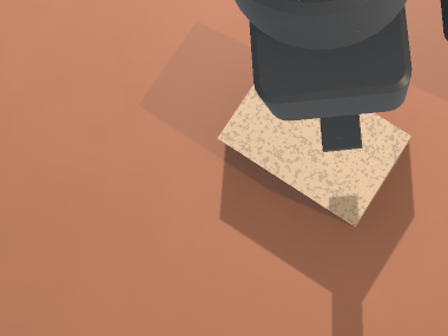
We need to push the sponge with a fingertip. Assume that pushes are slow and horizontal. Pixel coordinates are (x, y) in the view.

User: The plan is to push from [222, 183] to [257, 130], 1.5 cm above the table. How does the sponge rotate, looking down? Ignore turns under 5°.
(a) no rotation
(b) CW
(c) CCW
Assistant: b
